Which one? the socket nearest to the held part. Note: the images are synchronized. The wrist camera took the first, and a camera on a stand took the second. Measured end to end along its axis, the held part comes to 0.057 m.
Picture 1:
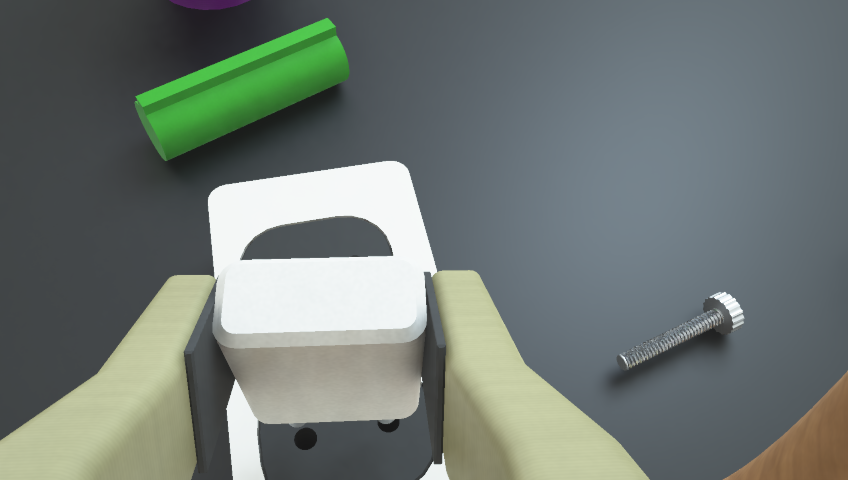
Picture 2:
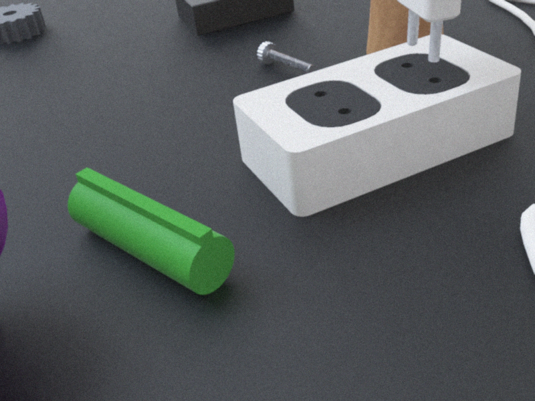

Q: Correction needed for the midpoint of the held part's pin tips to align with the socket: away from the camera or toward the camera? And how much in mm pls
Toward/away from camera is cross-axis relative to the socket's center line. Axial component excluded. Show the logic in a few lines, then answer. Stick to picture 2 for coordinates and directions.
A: Picture 2: lower end at (422, 52), socket at (420, 72)
Picture 1: lower end at (341, 416), socket at (347, 430)
Let g be the gap along the axis, d the offset away from picture 2's camera, and s the offset to the right in picture 2
s ≈ 0.5 mm
In picture 2 it looks 8.1 mm out along the axis: 0.91 g + 0.42 d = 8.1
In picture 1 it looks -0.9 mm across the axis (right is positive): 0.83 d - 0.55 s = -0.9
Solving: g = 9.2 mm, d = -0.8 mm
Final answer: away, 0.8 mm
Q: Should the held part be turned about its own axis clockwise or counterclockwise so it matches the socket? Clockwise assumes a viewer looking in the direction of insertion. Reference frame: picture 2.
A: counterclockwise
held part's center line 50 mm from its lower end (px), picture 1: (323, 316)
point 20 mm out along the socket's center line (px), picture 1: (344, 397)
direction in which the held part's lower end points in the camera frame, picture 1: [-0.04, 0.52, 0.85]
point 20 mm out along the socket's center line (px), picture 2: (422, 26)
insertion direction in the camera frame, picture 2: [0.11, 0.81, 0.58]
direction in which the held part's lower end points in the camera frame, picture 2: [0.07, 0.81, 0.58]
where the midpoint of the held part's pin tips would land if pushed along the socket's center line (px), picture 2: (422, 73)
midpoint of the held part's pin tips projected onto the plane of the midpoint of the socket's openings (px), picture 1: (343, 430)
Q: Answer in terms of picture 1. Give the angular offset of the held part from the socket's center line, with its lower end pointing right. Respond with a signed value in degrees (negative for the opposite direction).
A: 1
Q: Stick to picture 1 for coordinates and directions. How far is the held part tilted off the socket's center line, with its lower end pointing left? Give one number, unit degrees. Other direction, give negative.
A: -1
